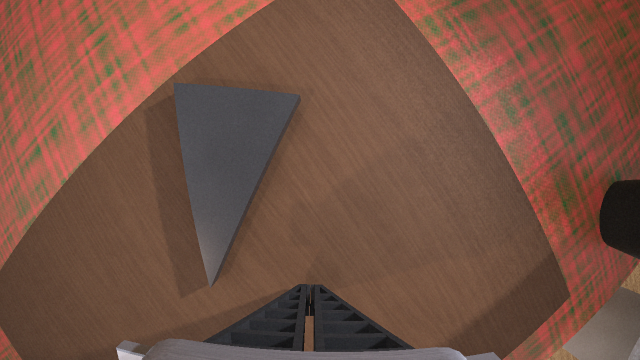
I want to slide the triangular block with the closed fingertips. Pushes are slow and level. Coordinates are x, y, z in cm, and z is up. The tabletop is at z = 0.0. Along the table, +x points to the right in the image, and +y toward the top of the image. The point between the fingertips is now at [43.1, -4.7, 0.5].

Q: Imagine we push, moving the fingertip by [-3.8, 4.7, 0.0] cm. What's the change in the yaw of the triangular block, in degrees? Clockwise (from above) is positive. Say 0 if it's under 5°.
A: 20

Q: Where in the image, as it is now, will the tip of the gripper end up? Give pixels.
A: [230, 196]

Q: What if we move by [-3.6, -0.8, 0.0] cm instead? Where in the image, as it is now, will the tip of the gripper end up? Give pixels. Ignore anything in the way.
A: [239, 303]

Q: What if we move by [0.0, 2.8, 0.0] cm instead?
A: [310, 237]
